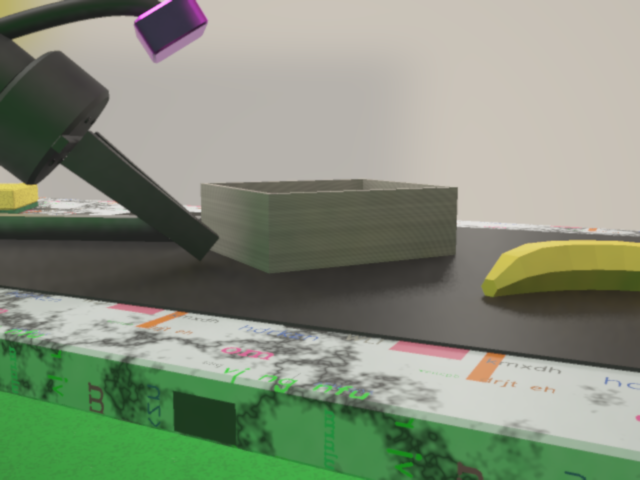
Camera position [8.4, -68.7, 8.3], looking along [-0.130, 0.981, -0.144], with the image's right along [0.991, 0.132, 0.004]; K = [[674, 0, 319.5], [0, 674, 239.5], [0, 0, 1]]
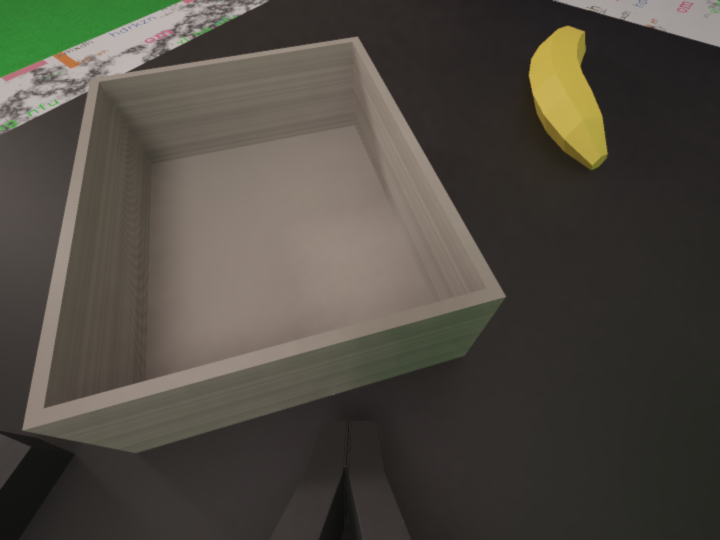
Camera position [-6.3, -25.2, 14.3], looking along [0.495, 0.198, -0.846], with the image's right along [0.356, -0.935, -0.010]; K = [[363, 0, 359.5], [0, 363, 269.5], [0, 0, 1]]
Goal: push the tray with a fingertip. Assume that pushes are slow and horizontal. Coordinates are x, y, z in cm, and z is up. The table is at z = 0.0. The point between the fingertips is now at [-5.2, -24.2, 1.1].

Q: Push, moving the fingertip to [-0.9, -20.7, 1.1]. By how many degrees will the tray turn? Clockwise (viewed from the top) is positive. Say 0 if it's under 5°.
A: 0

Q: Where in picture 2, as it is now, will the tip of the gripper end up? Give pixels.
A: [307, 305]
